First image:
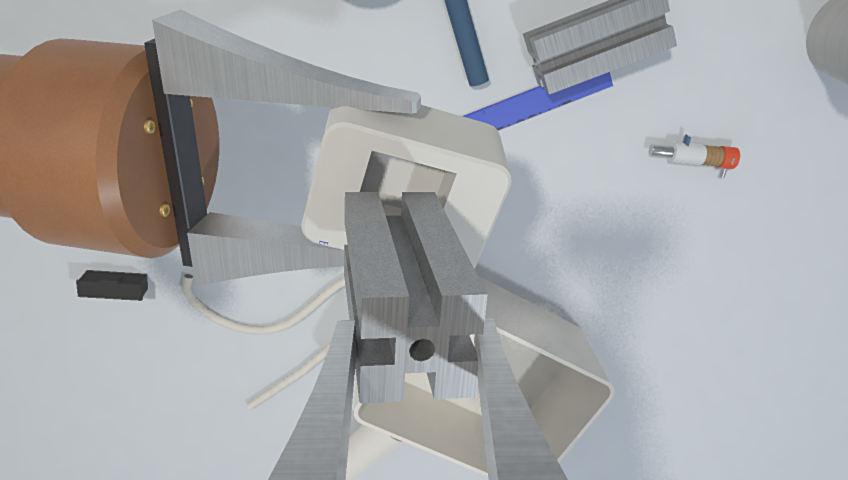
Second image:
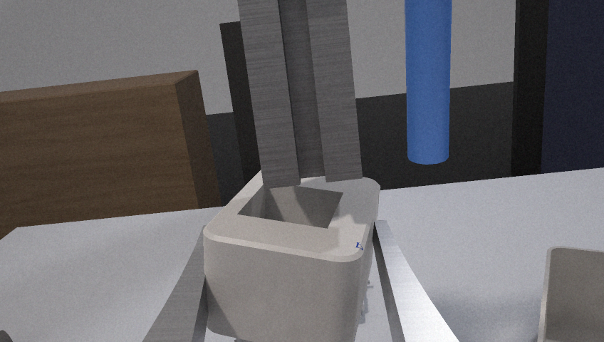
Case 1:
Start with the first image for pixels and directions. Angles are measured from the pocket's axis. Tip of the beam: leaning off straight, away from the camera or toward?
Away

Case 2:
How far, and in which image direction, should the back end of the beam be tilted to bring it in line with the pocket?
7.8° to the left

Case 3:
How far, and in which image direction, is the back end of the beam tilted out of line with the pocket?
7.8° to the right

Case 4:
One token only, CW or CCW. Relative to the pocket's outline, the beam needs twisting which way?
CW

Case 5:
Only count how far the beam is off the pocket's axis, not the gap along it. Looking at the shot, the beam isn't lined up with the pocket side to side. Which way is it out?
Left

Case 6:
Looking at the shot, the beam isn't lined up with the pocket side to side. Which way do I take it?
Right

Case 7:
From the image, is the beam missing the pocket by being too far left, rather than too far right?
Yes

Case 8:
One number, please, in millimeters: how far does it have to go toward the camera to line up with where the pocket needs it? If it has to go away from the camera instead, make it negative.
+6.0 mm

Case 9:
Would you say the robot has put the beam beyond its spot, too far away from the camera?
Yes

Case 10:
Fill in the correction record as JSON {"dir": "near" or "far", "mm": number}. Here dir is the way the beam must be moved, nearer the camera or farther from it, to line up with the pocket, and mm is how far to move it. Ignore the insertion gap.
{"dir": "near", "mm": 6.0}

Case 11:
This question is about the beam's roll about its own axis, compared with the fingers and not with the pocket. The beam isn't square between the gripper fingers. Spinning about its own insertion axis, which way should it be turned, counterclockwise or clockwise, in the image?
counterclockwise
